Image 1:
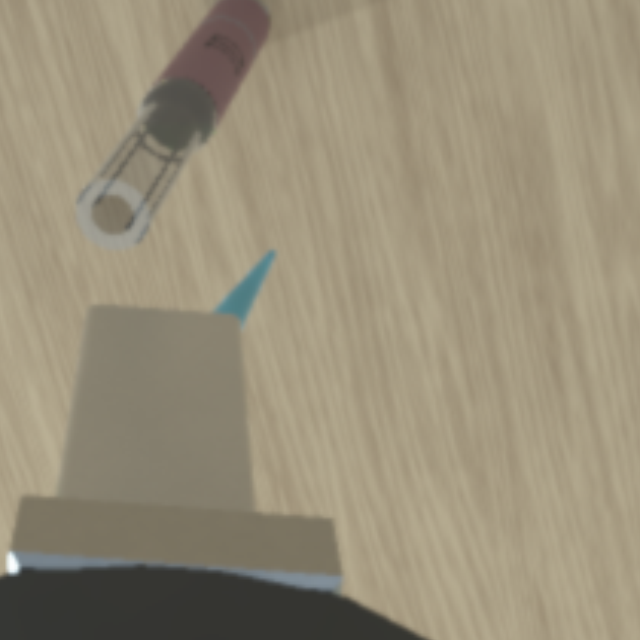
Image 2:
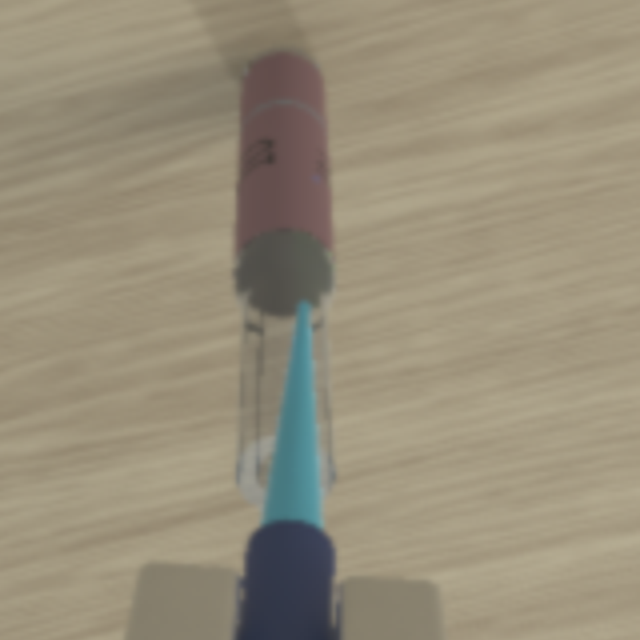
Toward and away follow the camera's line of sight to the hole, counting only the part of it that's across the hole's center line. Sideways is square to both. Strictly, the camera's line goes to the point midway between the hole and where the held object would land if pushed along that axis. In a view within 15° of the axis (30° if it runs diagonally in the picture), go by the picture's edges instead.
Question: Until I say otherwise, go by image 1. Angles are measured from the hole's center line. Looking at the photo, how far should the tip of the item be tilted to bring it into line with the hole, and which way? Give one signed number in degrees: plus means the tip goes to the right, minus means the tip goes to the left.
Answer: -6°
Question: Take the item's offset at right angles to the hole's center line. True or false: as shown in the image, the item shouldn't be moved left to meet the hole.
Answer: False
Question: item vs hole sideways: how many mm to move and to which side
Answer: 28.2 mm, left
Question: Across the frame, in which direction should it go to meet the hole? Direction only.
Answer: left
